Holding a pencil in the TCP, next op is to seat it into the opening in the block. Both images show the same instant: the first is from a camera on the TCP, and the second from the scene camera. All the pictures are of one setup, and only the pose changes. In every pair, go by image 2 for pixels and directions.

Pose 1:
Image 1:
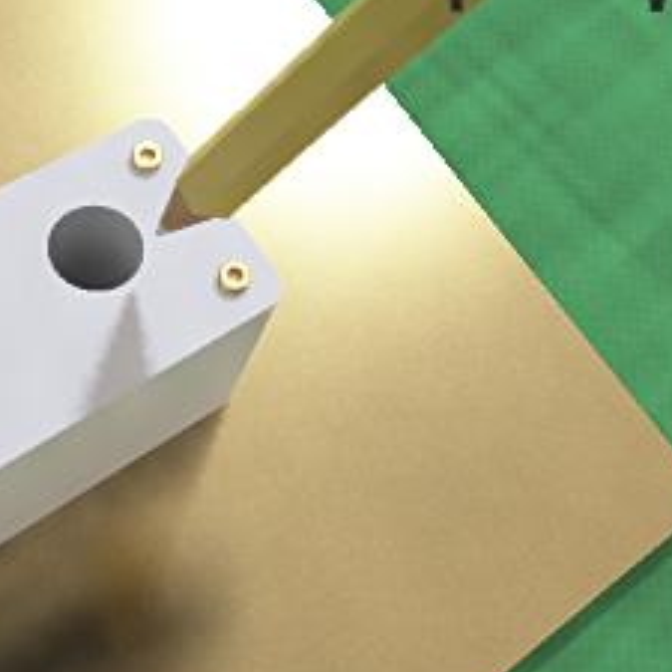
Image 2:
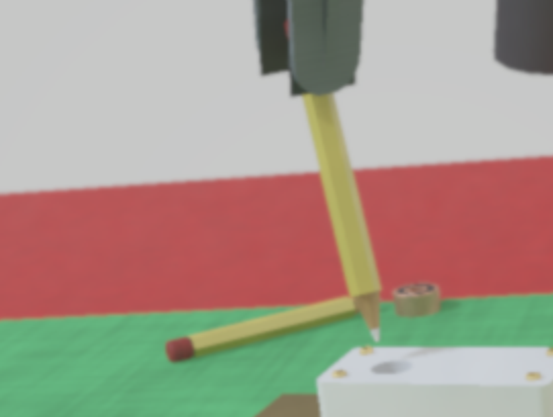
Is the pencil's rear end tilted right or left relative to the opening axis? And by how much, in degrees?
7 degrees left

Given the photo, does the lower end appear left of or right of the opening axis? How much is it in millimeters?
3.2 mm left

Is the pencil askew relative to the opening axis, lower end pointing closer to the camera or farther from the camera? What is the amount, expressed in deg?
15 degrees closer

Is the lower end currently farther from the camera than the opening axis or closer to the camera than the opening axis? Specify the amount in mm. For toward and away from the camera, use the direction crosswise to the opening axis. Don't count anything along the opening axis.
6.1 mm farther
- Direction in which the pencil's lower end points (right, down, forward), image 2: [0.24, 0.97, 0.04]
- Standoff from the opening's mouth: 6.1 mm

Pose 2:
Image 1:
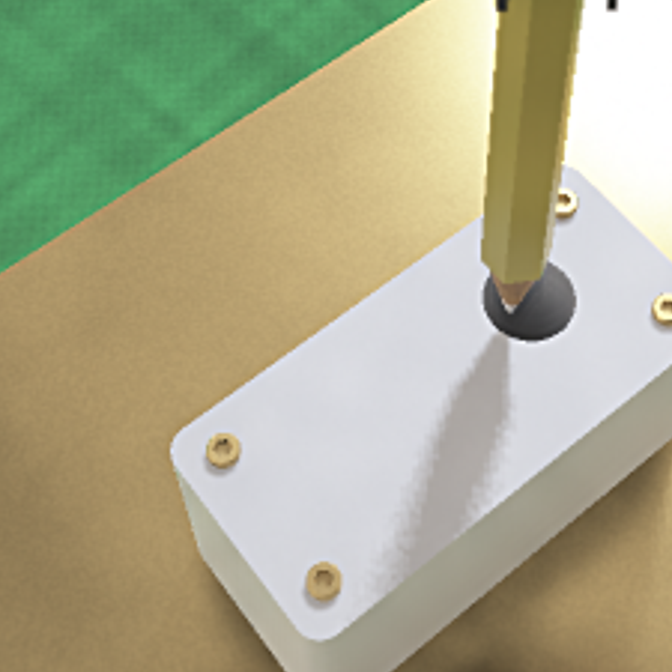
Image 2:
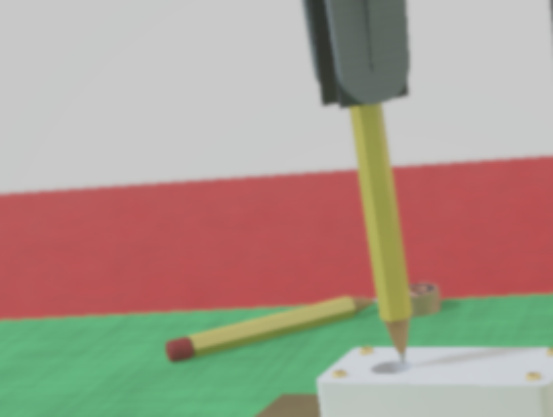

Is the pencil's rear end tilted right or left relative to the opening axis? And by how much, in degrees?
2 degrees left

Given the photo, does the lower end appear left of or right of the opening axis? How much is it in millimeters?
3.1 mm right

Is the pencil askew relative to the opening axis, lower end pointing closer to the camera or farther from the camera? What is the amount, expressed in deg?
1 degree farther

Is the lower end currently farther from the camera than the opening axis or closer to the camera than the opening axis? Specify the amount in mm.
1.2 mm closer
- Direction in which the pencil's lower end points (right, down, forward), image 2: [0.14, 0.94, 0.32]
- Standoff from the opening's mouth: 1.2 mm

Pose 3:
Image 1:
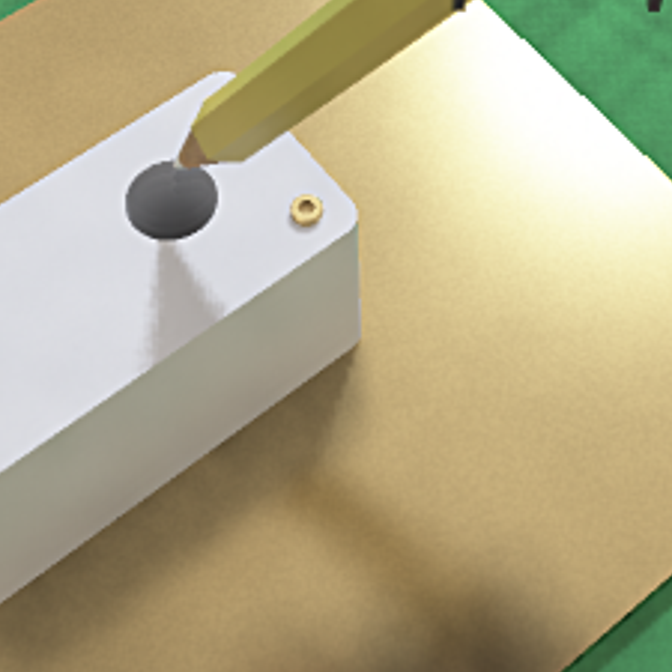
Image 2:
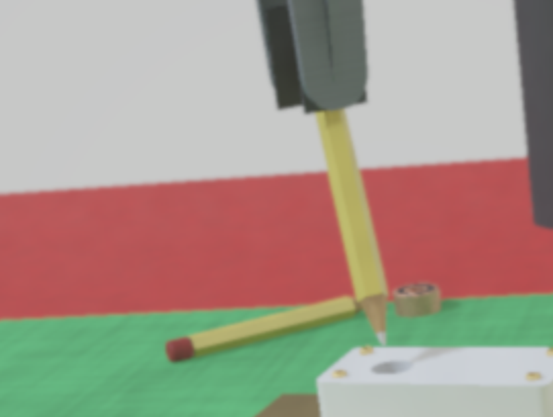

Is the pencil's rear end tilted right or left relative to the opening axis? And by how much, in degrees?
6 degrees left

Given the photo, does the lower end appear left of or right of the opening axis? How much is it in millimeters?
1.6 mm left

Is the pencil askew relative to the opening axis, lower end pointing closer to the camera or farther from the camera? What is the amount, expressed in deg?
32 degrees closer

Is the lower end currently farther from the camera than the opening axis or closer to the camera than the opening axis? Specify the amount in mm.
0.6 mm farther
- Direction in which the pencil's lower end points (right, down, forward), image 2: [0.22, 0.94, -0.26]
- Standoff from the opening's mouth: 6.3 mm

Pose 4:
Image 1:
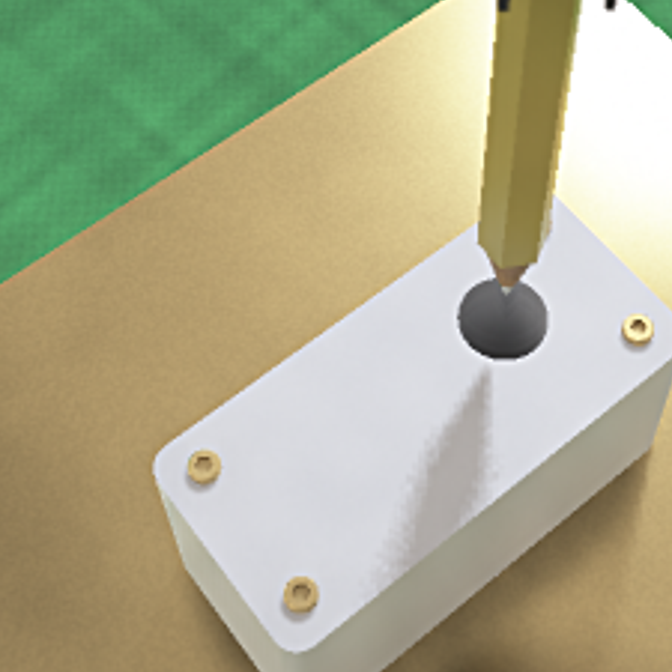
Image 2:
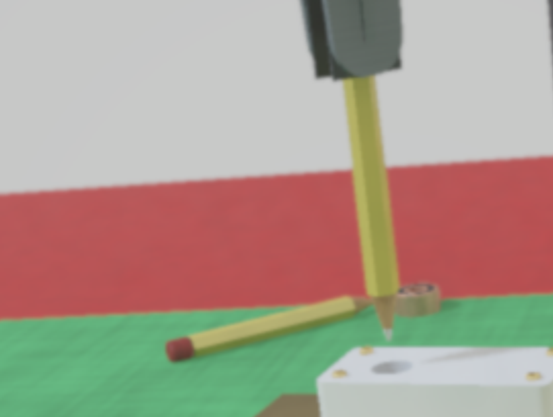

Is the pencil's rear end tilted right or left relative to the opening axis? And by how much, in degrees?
0 degrees

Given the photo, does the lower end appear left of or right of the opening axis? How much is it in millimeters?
0.0 mm

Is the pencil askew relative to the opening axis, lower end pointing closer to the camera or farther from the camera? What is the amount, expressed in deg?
0 degrees

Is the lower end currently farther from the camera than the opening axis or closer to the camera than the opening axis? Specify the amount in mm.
0.0 mm
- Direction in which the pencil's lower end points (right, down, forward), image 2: [0.11, 0.95, 0.30]
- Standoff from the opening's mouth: 7.8 mm

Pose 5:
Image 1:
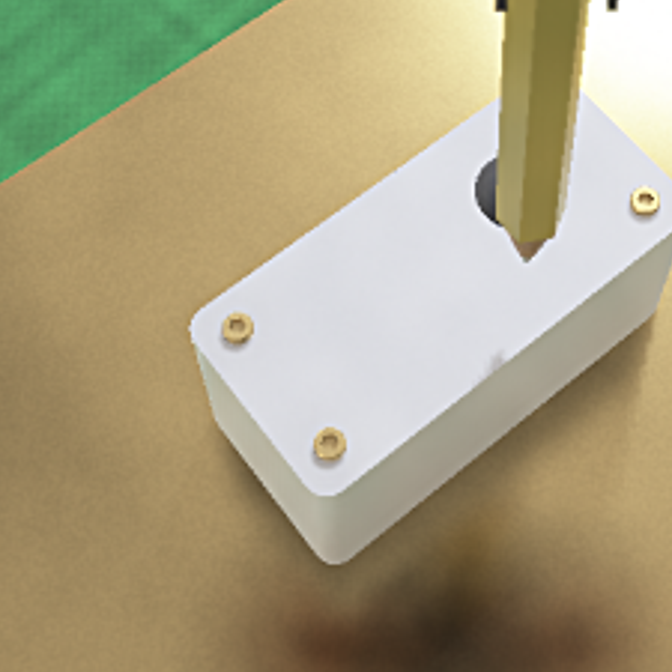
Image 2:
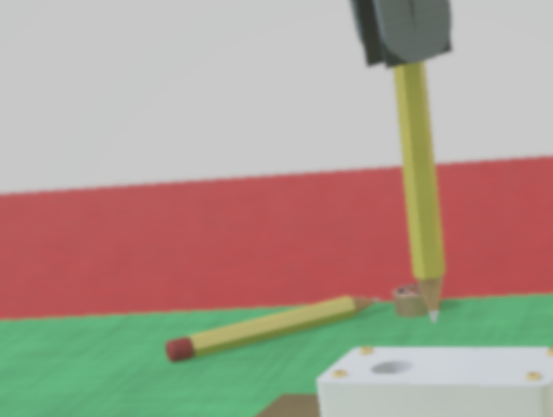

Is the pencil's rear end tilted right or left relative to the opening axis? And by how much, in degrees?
0 degrees

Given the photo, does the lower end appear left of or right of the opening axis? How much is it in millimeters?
12.9 mm right

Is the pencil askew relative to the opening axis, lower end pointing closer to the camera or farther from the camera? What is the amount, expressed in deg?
2 degrees farther

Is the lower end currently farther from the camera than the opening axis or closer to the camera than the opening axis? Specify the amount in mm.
7.2 mm farther
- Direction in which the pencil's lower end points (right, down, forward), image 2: [0.10, 0.94, 0.33]
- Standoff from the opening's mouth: 9.6 mm

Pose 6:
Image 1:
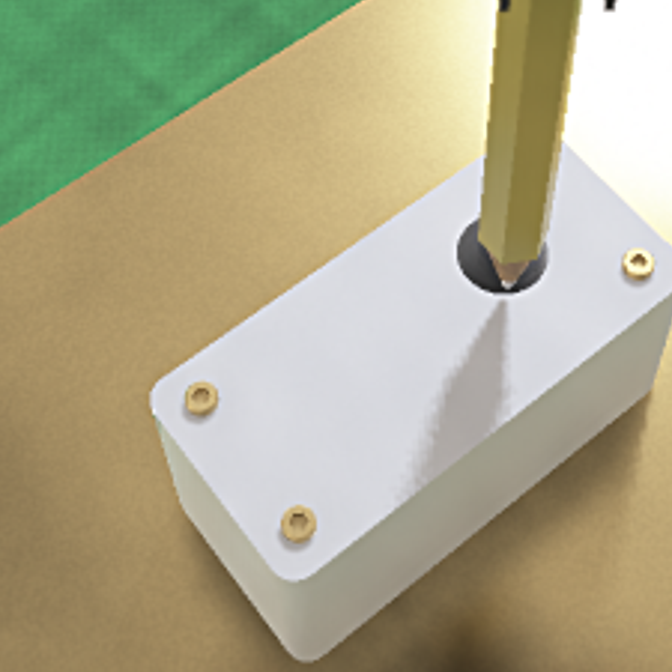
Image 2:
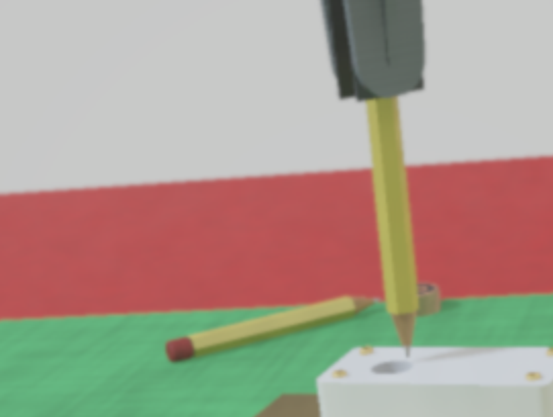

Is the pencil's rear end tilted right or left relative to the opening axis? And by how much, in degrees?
1 degree right

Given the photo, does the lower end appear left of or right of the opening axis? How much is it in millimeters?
4.6 mm right

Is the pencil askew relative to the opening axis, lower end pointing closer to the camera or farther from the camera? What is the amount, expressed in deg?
0 degrees

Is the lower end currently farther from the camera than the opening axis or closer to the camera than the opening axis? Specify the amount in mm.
2.9 mm farther
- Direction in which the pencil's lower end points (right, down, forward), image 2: [0.10, 0.95, 0.30]
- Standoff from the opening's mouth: 1.5 mm
